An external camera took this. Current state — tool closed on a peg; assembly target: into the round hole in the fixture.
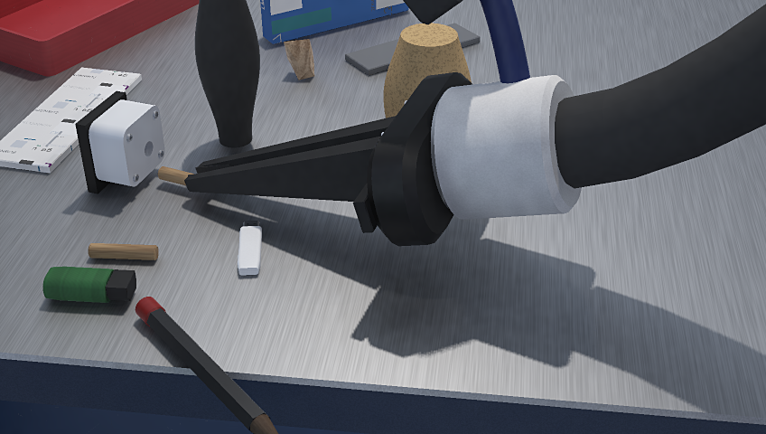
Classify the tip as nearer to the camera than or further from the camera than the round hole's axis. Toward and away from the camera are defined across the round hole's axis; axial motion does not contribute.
further

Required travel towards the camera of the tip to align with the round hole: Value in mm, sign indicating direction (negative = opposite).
6.6

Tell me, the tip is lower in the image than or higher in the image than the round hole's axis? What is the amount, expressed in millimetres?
lower, 11.6 mm

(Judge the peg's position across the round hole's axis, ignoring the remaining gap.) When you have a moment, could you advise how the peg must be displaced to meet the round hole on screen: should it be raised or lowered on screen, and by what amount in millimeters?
Raised, 11.6 mm

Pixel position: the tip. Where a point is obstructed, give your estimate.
[161, 172]

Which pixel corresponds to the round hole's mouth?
[148, 149]

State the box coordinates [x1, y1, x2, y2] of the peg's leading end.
[157, 167, 164, 177]

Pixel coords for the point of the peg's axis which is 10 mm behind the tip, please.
[175, 176]

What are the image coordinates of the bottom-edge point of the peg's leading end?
[159, 177]

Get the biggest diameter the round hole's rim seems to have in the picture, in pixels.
16 px

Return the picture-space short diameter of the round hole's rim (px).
8 px

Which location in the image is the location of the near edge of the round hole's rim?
[144, 148]

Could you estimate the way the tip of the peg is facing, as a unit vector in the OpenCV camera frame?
[-0.90, -0.22, 0.36]

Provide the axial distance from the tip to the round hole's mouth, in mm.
6.6 mm

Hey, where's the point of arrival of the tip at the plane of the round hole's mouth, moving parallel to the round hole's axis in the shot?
[150, 170]

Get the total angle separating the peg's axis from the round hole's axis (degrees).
5°
